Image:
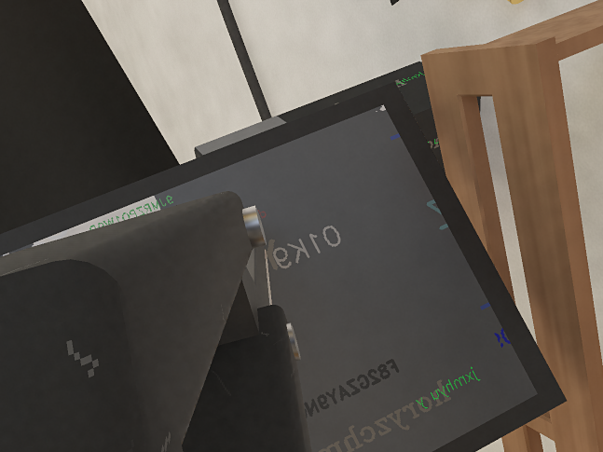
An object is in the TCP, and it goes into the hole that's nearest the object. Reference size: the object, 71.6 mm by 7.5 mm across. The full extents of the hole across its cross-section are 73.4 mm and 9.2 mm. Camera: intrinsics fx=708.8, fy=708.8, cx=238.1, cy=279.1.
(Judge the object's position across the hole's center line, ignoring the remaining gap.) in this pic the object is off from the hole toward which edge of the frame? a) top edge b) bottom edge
a
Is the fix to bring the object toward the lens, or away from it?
Away from the lens, 4.4 mm.
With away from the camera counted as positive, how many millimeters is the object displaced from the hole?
-4.4 mm
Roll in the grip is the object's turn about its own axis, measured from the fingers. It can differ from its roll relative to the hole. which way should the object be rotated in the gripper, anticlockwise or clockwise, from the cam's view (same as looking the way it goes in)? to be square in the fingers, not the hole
clockwise
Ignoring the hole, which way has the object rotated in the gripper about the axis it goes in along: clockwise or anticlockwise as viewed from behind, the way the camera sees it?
anticlockwise
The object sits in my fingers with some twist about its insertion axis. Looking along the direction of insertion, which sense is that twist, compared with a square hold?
Counterclockwise
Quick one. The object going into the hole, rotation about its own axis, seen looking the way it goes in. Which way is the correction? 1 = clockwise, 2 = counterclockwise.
1
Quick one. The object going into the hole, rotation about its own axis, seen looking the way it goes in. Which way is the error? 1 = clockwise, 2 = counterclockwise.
2
